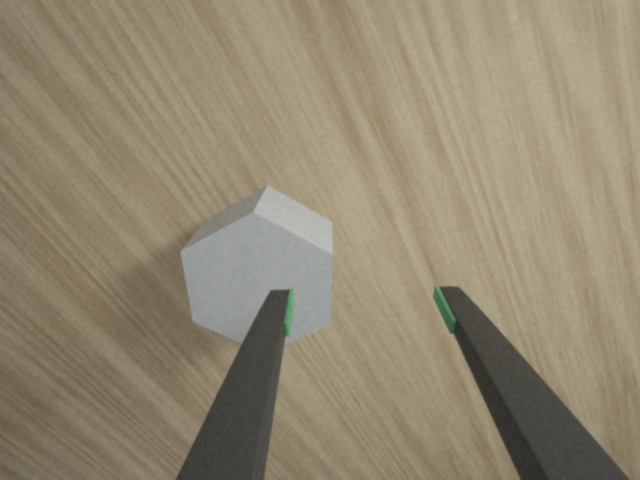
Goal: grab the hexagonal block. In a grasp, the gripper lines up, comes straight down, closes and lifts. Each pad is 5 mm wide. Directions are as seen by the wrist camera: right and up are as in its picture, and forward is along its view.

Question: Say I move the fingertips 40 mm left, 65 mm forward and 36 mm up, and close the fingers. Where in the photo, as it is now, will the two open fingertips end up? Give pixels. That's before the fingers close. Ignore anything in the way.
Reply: (226, 203) and (313, 201)

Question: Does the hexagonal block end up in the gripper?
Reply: No.
